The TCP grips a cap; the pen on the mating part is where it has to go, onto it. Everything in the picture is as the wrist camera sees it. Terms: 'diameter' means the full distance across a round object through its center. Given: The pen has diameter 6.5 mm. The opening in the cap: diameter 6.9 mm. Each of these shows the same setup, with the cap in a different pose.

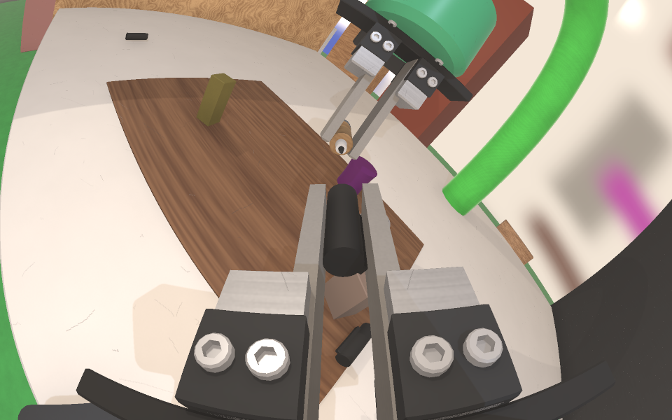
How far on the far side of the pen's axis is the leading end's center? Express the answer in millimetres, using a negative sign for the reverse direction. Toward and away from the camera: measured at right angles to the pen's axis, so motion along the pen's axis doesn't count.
0.0

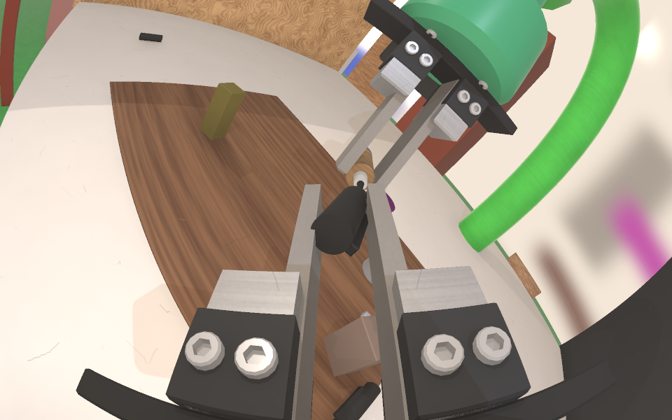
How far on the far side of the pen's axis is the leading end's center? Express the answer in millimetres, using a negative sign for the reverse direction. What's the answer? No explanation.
-1.3

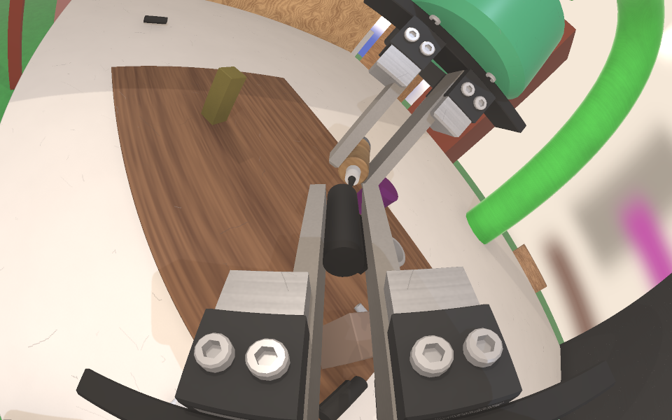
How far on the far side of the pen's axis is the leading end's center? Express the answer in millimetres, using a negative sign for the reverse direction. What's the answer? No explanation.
0.5

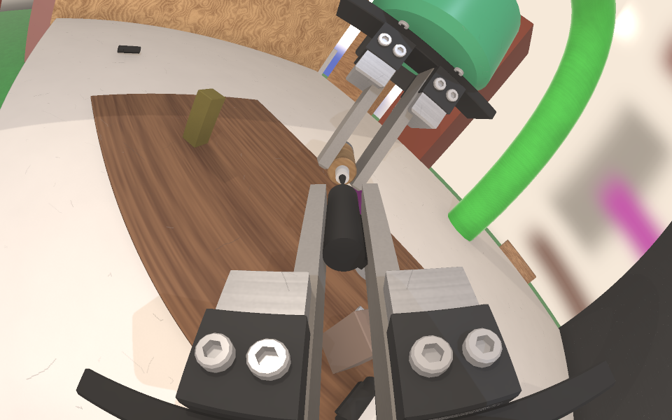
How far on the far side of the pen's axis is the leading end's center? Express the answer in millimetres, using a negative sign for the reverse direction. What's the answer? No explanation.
0.0
